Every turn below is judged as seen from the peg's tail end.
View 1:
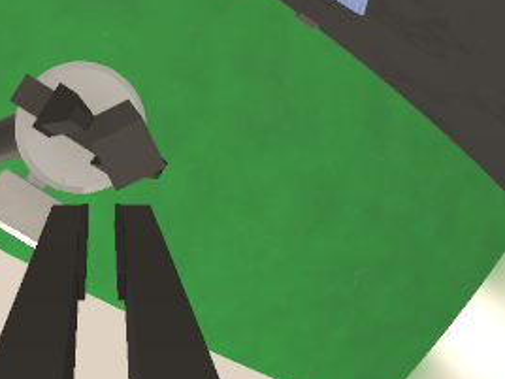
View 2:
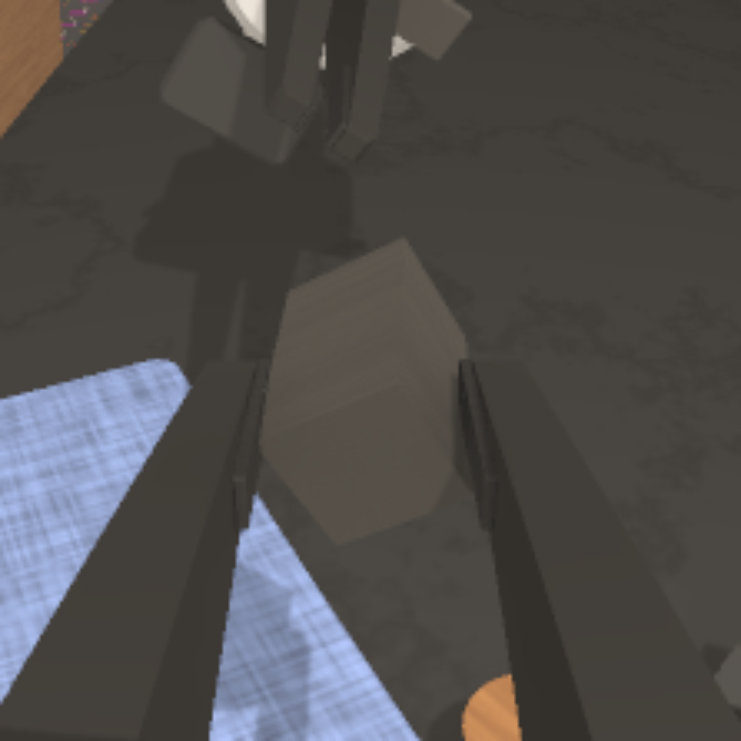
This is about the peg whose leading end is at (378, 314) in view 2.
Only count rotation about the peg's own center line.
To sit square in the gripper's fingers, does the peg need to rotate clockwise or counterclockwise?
clockwise
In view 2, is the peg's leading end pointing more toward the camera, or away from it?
away
